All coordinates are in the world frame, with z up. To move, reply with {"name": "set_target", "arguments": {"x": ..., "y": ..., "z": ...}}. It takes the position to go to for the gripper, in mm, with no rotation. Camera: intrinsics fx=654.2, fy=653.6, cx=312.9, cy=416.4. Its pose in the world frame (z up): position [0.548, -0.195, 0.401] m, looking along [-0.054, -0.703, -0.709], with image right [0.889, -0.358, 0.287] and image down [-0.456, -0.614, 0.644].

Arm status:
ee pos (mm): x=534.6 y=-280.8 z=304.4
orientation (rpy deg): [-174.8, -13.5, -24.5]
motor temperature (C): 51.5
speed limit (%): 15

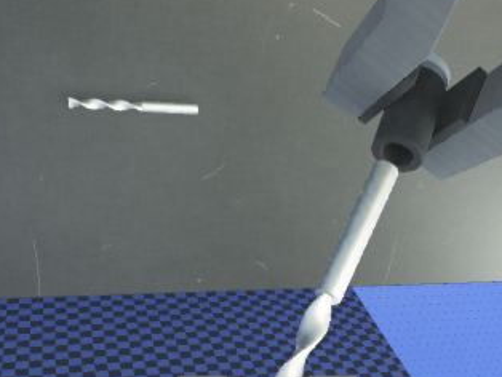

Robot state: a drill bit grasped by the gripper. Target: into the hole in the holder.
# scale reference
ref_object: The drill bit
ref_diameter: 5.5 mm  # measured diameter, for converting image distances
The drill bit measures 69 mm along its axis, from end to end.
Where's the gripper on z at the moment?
304.4

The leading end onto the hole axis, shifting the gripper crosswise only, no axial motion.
{"name": "set_target", "arguments": {"x": 534.5, "y": -284.5, "z": 302.8}}

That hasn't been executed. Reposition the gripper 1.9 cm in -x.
{"name": "set_target", "arguments": {"x": 515.6, "y": -280.8, "z": 304.4}}

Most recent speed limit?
15%
